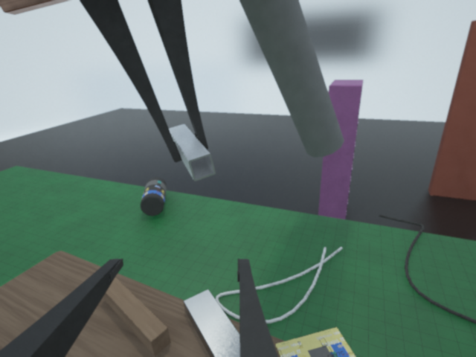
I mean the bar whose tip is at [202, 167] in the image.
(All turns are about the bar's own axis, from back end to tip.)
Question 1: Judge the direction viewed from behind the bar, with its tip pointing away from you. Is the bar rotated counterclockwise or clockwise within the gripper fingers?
Counterclockwise
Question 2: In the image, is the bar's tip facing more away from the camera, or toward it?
Toward
